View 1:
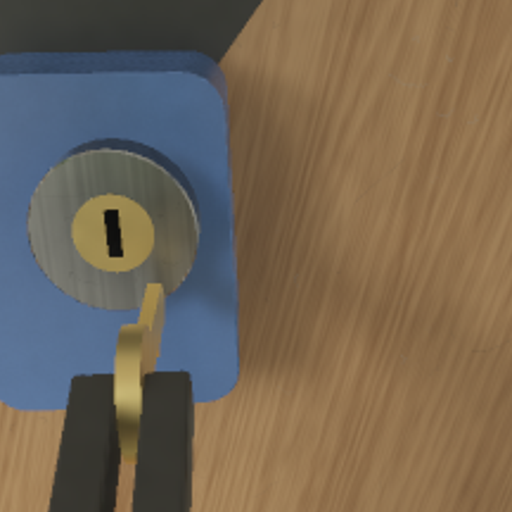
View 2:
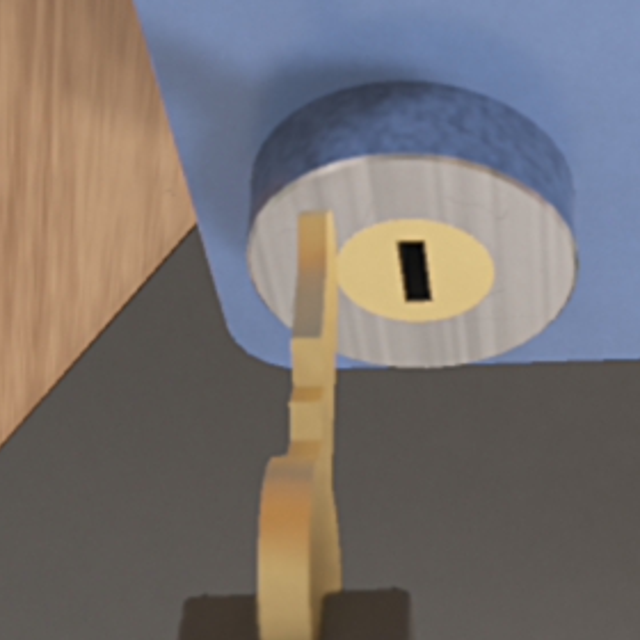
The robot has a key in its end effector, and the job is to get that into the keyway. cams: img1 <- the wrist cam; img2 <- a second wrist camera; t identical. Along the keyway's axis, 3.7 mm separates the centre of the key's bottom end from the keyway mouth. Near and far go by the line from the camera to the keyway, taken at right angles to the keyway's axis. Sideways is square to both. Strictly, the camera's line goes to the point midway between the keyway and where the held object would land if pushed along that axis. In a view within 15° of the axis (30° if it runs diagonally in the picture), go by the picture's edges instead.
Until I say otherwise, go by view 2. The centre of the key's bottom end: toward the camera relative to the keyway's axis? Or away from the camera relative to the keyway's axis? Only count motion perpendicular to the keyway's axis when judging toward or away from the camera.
toward
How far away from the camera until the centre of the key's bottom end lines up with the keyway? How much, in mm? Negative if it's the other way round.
11
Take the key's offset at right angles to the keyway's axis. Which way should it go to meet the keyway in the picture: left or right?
Right
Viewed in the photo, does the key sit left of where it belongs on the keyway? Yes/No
Yes
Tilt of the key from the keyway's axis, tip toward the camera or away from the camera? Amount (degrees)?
0 degrees
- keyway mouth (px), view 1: (113, 233)
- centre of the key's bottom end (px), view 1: (157, 299)
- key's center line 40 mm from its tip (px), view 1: (135, 402)
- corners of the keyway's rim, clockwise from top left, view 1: (103, 210), (118, 209), (123, 257), (108, 257)
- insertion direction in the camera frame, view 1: [-0.11, -0.42, 0.90]
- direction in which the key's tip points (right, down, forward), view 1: [-0.11, -0.42, 0.90]
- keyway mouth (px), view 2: (414, 271)
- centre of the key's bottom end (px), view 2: (318, 219)
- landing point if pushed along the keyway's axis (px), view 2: (319, 187)
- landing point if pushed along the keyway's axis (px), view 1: (159, 292)
